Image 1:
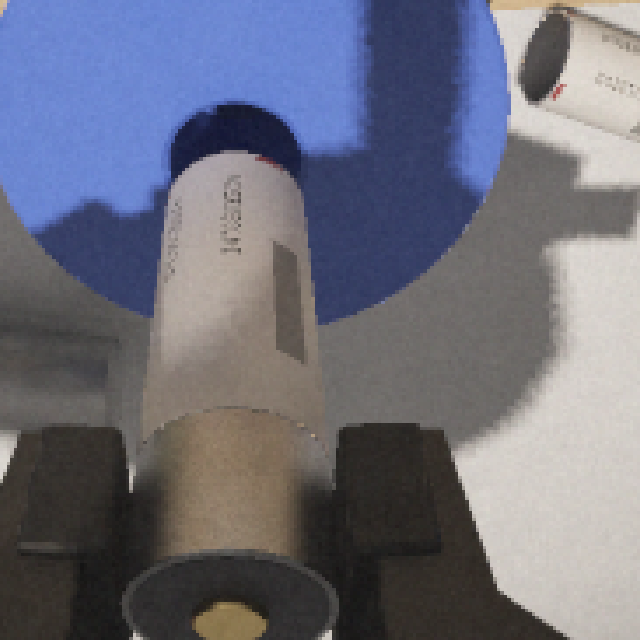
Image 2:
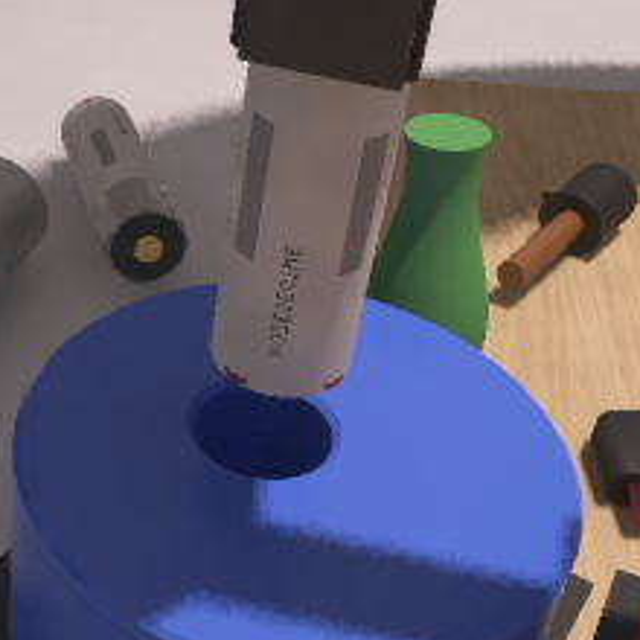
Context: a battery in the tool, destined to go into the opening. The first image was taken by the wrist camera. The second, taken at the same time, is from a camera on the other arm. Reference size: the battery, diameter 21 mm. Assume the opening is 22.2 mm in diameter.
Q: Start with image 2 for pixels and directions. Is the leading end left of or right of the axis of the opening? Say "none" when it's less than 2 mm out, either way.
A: none
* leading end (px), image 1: [235, 210]
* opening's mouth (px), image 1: [235, 166]
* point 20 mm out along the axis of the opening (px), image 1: [234, 234]
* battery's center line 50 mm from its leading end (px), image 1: [232, 459]
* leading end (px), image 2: [280, 354]
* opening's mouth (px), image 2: [264, 424]
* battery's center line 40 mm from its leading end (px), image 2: [322, 115]
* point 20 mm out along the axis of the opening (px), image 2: [282, 323]
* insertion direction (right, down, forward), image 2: [-0.11, 0.80, 0.60]
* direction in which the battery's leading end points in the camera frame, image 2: [-0.11, 0.79, 0.60]
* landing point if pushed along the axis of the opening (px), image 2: [267, 426]
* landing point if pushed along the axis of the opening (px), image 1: [235, 163]
